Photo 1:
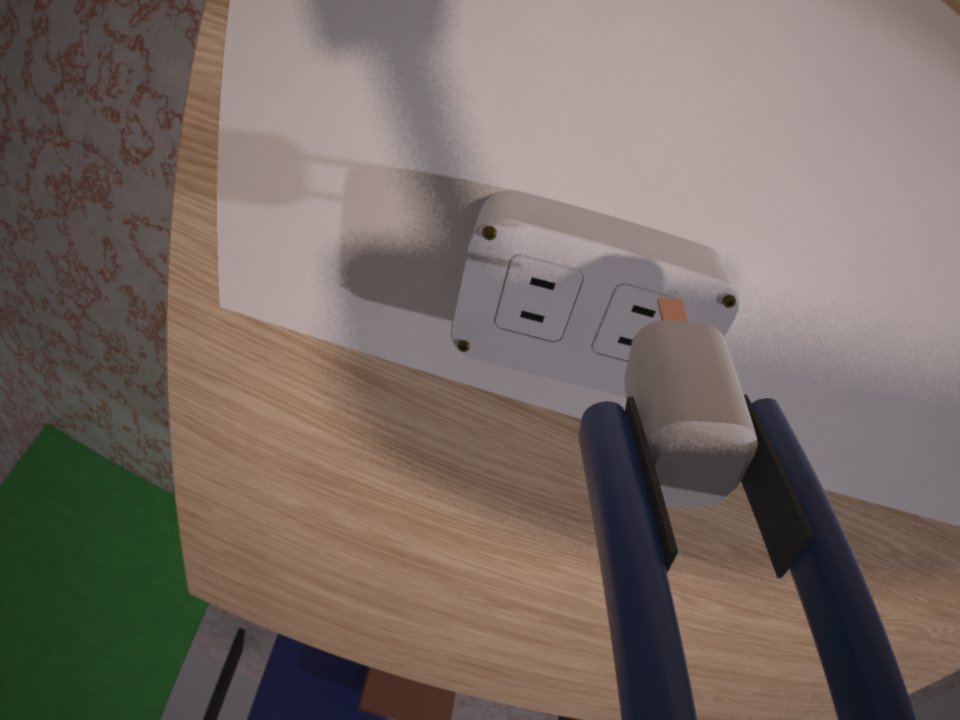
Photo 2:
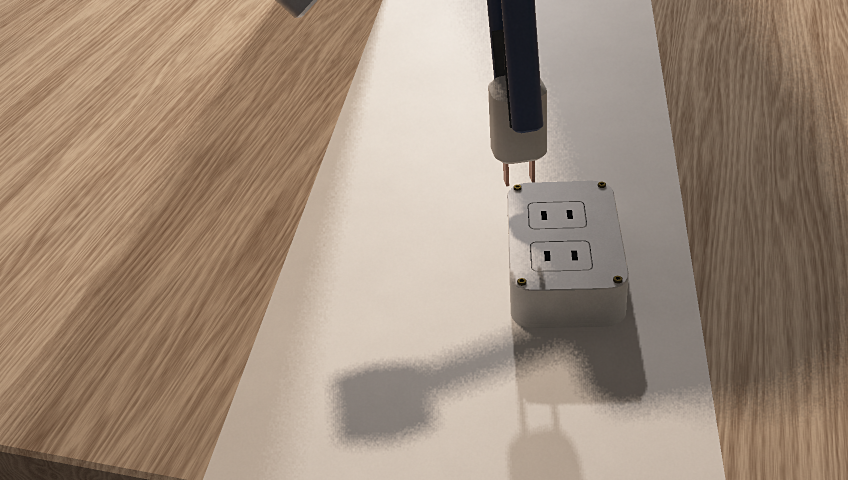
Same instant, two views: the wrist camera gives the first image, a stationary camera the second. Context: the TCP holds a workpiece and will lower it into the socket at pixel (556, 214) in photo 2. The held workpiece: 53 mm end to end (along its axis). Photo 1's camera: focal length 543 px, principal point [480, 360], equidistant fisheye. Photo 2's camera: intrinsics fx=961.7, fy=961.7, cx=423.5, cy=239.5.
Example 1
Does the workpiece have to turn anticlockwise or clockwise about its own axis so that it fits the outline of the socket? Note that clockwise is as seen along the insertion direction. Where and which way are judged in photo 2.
clockwise
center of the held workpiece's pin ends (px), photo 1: [664, 319]
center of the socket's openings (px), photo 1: [636, 327]
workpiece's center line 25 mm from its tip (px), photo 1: [678, 381]
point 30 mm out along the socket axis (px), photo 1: [644, 390]
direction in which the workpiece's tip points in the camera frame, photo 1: [0.13, -0.63, 0.76]
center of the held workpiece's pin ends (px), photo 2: [519, 181]
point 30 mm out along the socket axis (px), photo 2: [557, 164]
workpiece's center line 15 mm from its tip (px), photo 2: [518, 155]
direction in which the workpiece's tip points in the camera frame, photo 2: [0.08, 0.80, 0.59]
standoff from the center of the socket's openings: 21.3 mm
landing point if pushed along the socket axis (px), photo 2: [519, 216]
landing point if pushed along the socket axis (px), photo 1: [655, 279]
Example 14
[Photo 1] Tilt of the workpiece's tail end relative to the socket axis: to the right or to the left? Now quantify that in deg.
1 degree right
